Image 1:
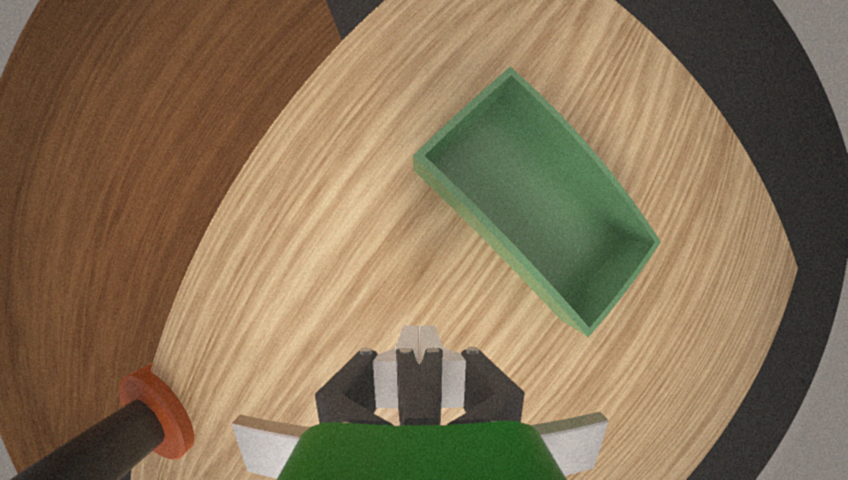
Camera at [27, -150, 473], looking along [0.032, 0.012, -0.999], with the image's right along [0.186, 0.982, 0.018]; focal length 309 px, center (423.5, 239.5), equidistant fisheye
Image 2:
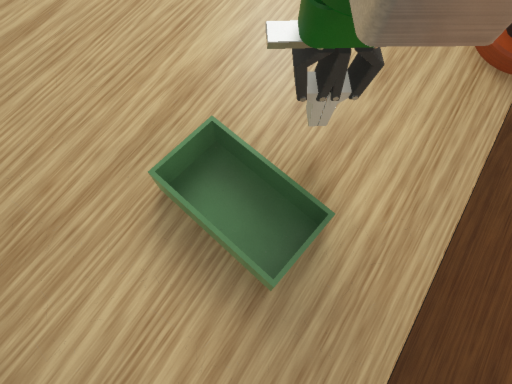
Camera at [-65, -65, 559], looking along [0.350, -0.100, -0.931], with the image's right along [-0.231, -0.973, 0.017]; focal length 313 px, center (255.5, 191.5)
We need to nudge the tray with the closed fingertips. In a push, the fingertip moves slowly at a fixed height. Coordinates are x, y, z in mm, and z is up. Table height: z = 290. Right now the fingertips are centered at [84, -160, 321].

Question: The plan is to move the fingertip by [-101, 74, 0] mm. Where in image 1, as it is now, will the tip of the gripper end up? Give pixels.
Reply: [520, 128]

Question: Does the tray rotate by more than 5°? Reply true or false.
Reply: true

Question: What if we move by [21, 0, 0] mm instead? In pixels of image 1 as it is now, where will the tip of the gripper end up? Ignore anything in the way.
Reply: [426, 380]

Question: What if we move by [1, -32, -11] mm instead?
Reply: [363, 347]

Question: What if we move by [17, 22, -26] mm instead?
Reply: [459, 347]

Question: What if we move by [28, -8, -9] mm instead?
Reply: [414, 384]
